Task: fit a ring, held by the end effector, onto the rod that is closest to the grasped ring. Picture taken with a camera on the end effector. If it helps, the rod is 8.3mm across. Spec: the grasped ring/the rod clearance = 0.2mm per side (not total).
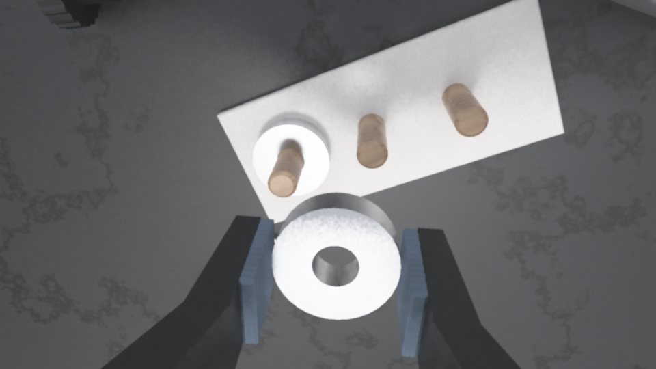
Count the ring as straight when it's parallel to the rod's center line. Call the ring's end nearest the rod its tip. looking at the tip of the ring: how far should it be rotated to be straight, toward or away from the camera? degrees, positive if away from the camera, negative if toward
-4°
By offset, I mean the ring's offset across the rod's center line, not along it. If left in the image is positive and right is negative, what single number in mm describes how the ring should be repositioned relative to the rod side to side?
-6.7 mm
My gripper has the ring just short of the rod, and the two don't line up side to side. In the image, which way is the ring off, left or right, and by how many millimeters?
Left, 6.7 mm
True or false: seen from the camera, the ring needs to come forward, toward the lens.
True
